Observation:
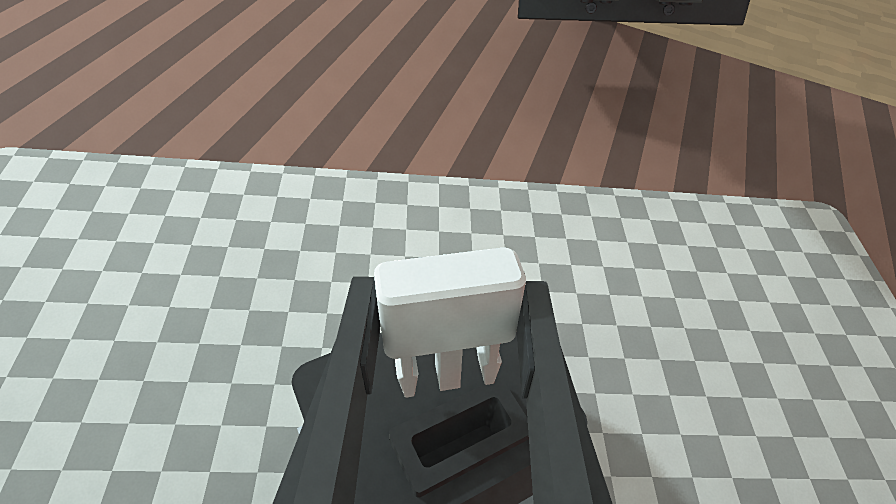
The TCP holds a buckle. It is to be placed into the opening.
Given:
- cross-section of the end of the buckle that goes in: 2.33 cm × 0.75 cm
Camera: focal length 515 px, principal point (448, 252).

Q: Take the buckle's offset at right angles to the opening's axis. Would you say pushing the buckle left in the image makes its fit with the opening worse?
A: Yes
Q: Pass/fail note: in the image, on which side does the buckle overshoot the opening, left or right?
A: Left
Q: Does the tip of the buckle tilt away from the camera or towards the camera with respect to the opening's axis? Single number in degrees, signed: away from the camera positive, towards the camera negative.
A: -2
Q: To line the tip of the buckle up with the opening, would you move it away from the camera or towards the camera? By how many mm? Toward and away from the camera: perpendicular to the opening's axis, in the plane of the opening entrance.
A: Towards, 8 mm
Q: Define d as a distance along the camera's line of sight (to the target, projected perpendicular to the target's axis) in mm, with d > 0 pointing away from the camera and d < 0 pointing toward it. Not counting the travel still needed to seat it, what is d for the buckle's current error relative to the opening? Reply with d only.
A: 8
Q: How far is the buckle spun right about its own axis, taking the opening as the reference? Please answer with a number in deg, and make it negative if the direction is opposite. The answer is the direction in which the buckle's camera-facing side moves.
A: -18
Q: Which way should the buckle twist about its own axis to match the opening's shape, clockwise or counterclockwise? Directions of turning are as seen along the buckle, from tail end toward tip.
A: Counterclockwise
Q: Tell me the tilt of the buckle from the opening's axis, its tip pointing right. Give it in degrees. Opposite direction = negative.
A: +4
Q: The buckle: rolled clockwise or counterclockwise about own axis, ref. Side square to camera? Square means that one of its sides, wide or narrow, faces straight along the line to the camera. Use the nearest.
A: Counterclockwise
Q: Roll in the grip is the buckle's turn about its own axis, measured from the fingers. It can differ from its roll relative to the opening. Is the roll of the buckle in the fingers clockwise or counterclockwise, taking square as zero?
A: Counterclockwise
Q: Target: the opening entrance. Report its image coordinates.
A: (462, 430)
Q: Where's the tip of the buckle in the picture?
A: (447, 376)
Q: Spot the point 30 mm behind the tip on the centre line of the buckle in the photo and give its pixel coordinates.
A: (449, 295)
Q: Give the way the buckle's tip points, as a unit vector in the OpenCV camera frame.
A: [-0.01, 0.69, 0.72]
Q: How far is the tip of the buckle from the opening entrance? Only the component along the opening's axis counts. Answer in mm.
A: 11 mm
